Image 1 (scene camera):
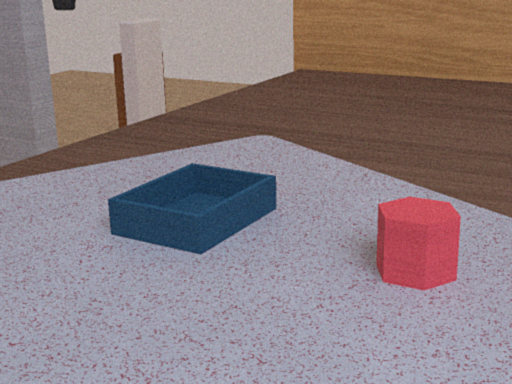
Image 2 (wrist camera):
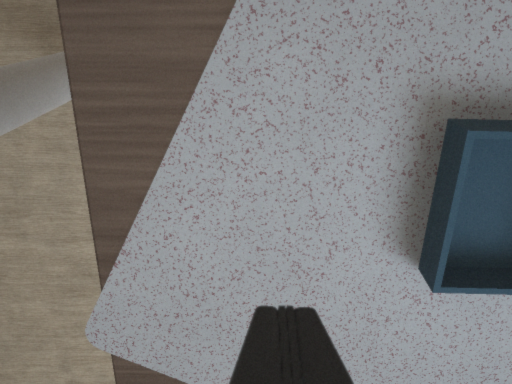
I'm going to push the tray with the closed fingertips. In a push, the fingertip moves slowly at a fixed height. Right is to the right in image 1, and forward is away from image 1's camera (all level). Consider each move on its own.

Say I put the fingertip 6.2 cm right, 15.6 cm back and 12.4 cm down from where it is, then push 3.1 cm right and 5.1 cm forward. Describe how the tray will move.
It slides along with almost no turn.

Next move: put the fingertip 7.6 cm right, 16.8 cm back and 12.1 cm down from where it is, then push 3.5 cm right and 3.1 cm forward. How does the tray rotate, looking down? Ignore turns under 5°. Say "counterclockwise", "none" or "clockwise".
counterclockwise

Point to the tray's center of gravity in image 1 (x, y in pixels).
(196, 209)

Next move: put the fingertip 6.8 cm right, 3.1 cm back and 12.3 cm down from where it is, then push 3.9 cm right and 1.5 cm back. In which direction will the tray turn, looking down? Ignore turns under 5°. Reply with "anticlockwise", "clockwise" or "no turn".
clockwise

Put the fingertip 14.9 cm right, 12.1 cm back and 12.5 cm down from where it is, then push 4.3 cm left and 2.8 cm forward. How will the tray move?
It slides along with almost no turn.

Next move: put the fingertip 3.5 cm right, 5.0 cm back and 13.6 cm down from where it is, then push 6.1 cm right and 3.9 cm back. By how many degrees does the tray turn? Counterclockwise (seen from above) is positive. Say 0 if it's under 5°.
0

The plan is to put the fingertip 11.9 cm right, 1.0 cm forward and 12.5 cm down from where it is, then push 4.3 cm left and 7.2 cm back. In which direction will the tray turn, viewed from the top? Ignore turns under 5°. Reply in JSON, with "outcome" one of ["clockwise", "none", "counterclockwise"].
{"outcome": "counterclockwise"}

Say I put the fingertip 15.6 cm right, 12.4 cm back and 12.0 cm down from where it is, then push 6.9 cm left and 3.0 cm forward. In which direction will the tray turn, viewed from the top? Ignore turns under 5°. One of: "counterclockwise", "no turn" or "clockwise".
clockwise

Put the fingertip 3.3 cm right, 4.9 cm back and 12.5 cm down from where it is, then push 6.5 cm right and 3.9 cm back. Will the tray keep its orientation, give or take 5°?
Yes

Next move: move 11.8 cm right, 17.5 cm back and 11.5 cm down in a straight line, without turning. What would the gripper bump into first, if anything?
Nothing

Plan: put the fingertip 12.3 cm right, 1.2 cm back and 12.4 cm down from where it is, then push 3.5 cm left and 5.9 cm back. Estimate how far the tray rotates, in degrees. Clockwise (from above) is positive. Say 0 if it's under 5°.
-14

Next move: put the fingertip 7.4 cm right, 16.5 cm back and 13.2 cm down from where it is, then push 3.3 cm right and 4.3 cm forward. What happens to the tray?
It slides, and turns counterclockwise by about 10° (seen from above).

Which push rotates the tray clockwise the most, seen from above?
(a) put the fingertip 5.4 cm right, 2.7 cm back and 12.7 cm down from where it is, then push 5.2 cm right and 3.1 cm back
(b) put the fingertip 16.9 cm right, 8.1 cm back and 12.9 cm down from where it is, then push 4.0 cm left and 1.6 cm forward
(a)

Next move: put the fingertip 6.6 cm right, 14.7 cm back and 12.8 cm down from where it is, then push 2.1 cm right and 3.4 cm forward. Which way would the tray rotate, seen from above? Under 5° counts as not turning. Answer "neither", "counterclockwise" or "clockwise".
neither

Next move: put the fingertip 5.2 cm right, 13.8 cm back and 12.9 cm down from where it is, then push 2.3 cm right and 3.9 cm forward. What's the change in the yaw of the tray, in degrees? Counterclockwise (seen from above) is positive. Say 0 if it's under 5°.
-7
